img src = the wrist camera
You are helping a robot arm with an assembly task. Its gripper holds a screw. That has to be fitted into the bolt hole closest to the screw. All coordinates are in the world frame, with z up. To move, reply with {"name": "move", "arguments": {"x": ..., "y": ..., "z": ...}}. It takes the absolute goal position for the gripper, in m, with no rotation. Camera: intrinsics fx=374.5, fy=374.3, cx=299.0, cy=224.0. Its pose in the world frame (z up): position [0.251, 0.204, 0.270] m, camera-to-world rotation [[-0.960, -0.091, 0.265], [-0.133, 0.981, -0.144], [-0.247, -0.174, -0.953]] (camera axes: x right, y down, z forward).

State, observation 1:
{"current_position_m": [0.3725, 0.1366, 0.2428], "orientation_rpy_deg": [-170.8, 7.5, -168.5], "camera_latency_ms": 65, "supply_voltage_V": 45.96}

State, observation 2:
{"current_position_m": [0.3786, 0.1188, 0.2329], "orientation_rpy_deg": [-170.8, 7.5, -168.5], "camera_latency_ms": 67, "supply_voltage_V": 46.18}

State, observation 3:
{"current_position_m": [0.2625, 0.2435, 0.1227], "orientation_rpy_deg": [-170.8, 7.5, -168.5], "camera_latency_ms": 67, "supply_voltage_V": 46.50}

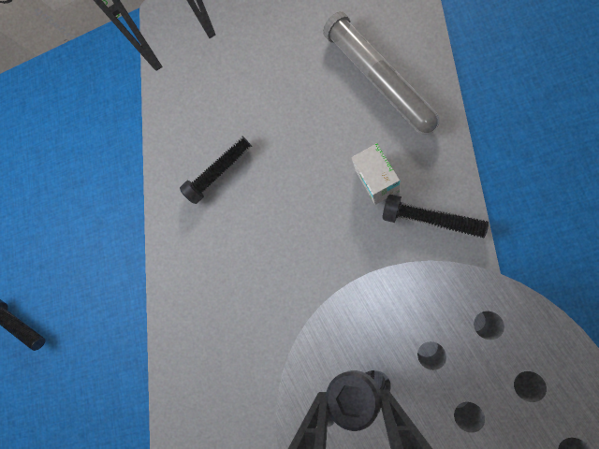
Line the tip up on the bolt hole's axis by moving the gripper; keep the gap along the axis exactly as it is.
{"name": "move", "arguments": {"x": 0.2609, "y": 0.2444, "z": 0.1227}}

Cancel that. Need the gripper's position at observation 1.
[0.3725, 0.1366, 0.2428]

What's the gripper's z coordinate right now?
0.1227
